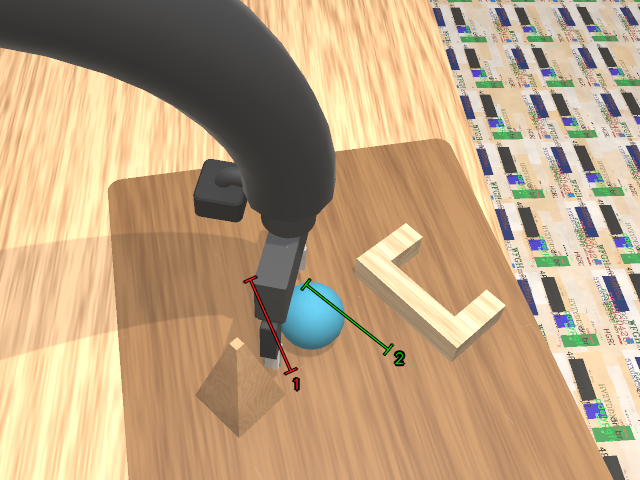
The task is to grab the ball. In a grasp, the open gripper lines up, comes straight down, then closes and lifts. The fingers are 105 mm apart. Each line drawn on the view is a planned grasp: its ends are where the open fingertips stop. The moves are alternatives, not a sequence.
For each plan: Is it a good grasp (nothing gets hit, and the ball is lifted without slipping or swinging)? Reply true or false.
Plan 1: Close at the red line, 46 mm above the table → false
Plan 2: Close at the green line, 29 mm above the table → false
